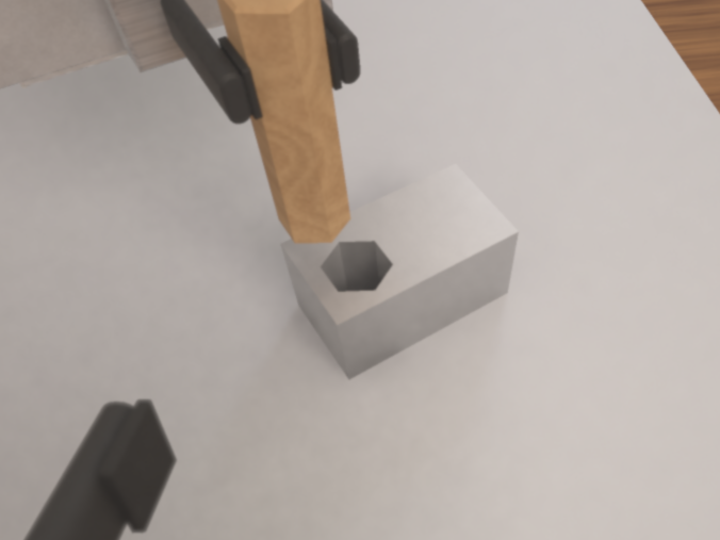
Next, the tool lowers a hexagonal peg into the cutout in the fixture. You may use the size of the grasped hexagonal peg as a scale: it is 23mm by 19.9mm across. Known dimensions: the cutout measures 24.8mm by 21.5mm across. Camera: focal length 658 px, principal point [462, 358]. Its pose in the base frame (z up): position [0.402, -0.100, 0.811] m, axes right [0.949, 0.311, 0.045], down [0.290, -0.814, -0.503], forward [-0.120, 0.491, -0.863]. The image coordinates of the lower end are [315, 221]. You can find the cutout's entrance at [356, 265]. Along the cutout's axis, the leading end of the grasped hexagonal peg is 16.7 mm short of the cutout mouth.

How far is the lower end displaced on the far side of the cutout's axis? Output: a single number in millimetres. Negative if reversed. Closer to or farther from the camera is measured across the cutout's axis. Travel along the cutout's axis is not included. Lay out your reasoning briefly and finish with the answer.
Lower end at [315, 221], cutout at [356, 265]
Gap along the axis ≈ 16.7 mm
Pushed straight in, it lands at [322, 254]
Its miss has a component of 16.4 px to the far side
Scale that way ≈ 2.28 px/mm
Offset = 16.4 / 2.28 = 7.2 mm
Answer: 7.2
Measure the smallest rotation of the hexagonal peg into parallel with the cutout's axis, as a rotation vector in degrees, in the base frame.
[0, 0, 0]
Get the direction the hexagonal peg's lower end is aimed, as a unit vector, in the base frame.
[0.00, 0.00, -1.00]
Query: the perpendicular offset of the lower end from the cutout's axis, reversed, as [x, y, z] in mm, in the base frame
[13.0, -0.5, 0.0]
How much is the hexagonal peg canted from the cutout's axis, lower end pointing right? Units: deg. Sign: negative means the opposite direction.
0
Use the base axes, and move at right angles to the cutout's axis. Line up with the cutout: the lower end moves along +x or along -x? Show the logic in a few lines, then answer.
Move right ≈ 10.8 mm, along [0.85, 0.52, 0.00]
Move to the far side ≈ -7.2 mm, along [-0.52, 0.85, 0.00]
x: 10.8 × 0.85 + -7.2 × -0.52 = 12.9 mm
Answer: +x
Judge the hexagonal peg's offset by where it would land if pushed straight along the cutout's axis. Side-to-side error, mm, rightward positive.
-10.8 mm
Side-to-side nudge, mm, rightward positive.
10.8 mm
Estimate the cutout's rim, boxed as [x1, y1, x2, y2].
[322, 241, 391, 291]
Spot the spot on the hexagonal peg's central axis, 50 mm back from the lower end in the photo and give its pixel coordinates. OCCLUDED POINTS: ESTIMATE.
[287, 88]
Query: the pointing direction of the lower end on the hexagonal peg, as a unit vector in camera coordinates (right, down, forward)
[-0.05, 0.51, 0.86]
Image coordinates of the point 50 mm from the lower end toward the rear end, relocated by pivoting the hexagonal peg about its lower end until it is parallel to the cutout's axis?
[286, 88]
